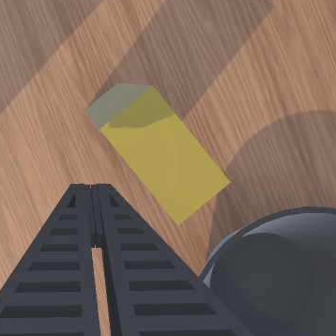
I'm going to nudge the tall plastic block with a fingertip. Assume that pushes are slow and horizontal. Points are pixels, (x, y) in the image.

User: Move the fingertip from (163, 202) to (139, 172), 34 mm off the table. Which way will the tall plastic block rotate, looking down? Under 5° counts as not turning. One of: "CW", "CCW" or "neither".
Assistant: CW
